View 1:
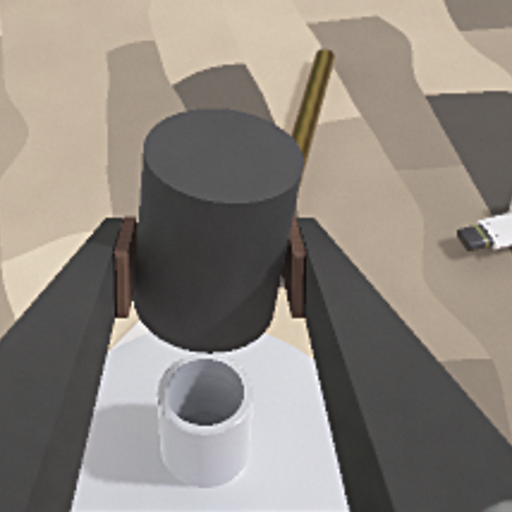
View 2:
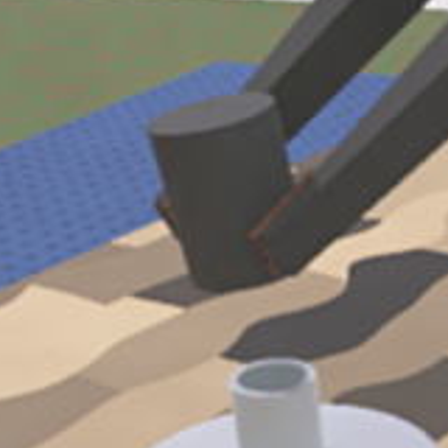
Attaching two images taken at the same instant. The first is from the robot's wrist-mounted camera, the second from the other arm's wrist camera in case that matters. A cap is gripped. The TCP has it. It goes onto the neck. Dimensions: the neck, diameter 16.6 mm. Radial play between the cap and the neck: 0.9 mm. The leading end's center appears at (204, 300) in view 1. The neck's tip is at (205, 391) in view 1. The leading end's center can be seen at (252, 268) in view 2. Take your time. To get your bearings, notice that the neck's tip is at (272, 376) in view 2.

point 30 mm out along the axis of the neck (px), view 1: (204, 275)
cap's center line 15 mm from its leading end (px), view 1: (213, 228)
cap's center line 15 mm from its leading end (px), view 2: (230, 189)
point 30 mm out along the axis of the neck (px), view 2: (254, 224)
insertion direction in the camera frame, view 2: [0.03, 0.88, 0.48]
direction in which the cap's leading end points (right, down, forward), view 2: [0.17, 0.86, 0.48]
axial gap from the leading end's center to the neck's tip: 0.022 m
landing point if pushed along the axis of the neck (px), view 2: (265, 379)
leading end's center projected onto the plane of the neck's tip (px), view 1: (204, 382)
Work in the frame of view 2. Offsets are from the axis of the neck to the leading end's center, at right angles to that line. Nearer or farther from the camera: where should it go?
farther
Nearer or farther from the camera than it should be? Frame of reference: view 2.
nearer
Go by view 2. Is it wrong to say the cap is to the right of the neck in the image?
Yes
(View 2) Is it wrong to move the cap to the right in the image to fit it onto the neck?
No
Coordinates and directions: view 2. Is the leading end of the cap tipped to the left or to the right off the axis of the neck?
right
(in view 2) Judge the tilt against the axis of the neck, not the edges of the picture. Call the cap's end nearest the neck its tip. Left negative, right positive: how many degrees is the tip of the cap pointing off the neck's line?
7.9°
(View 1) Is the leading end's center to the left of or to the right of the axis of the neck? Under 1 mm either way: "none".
none
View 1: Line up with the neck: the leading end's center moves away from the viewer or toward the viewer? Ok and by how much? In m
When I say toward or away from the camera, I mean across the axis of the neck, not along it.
0.002 m toward
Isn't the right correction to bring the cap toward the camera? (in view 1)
Yes
